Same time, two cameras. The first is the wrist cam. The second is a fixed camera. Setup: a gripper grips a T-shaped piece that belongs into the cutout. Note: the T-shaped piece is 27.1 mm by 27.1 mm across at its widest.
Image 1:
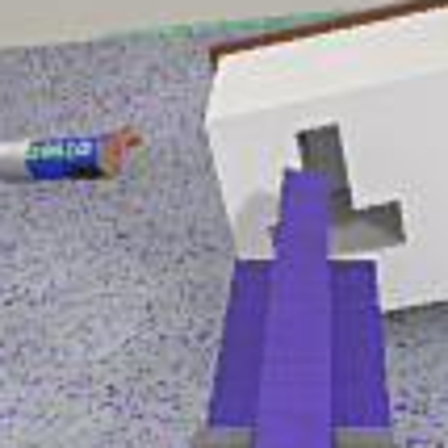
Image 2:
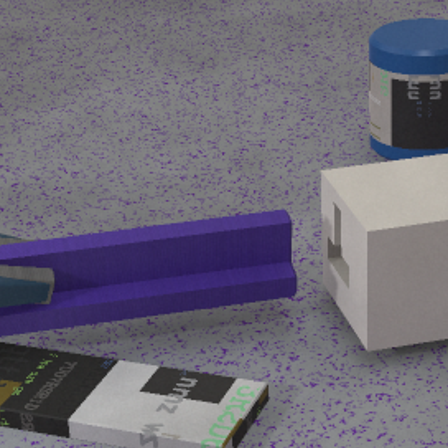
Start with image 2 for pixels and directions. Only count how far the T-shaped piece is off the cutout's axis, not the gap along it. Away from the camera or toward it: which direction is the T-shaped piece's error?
Away from the camera.
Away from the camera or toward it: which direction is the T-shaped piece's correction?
Toward the camera.
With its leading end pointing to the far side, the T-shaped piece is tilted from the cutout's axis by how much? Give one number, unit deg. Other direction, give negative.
-1.2
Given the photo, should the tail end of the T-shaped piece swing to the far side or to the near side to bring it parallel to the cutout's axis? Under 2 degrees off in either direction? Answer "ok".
ok
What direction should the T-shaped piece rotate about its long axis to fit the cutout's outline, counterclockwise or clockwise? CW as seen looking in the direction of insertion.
Counterclockwise
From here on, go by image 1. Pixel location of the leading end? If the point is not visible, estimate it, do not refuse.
(305, 236)
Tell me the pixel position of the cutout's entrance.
(329, 194)
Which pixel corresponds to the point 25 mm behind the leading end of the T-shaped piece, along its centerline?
(303, 286)
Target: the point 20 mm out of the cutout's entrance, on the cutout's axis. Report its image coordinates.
(332, 227)
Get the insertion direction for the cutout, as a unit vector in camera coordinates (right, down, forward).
[0.00, -0.52, 0.85]
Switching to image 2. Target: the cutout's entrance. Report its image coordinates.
(337, 240)
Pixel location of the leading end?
(289, 245)
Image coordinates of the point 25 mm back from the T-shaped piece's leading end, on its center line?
(223, 253)
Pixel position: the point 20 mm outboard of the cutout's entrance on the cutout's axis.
(285, 248)
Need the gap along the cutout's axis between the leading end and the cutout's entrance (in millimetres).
17.0
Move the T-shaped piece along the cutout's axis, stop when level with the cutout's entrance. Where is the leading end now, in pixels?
(333, 238)
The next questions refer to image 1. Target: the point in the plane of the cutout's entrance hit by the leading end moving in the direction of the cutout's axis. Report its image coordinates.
(304, 207)
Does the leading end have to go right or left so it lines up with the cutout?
Right
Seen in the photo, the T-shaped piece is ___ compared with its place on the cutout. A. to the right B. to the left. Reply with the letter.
B
